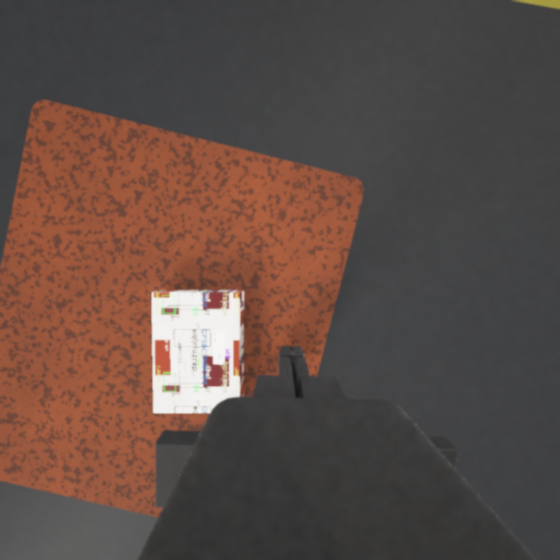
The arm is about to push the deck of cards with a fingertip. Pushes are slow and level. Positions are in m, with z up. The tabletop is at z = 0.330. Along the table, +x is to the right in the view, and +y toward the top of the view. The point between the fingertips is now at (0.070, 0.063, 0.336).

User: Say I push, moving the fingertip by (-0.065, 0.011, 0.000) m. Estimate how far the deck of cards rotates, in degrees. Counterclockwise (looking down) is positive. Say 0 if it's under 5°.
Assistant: 0
